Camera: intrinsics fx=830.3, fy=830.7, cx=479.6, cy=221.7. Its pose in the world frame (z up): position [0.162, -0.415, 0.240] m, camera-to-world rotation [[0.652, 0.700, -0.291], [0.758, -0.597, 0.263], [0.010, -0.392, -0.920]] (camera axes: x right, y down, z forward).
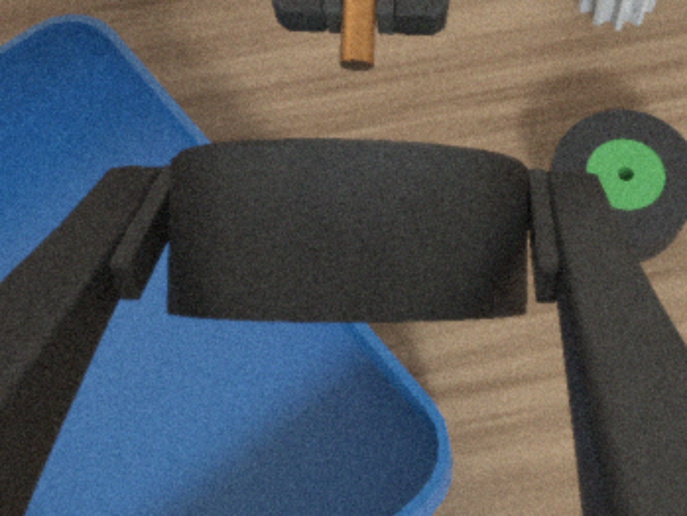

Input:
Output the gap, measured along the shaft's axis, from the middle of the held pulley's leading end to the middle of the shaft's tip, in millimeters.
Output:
13.4

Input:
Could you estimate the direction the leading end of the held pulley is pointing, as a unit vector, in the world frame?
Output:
[-0.71, 0.62, 0.35]

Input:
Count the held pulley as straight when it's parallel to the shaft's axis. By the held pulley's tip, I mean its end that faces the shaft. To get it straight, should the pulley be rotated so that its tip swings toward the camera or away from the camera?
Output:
Away from the camera

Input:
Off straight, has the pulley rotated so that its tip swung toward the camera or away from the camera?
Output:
Toward the camera

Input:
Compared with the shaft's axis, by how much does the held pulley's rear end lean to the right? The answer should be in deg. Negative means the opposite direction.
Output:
2

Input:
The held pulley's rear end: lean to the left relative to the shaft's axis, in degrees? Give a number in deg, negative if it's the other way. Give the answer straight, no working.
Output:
-2

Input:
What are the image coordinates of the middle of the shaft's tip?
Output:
[356, 65]

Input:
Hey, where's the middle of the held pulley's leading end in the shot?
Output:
[355, 163]

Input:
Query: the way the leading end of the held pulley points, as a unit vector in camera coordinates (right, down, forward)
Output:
[0.01, -1.00, 0.05]

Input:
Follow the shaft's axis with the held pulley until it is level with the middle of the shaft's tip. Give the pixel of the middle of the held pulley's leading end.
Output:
[359, 63]

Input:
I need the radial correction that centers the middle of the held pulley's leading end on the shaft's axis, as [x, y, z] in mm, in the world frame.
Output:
[-0.5, -0.3, -0.9]

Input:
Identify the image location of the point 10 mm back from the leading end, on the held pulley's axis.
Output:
[353, 240]

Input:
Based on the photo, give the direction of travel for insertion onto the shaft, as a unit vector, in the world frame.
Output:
[-0.72, 0.65, 0.25]

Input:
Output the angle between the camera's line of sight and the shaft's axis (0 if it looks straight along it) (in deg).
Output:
71

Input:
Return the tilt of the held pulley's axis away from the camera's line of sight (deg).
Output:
83

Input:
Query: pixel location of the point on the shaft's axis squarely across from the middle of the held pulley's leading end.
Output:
[351, 164]
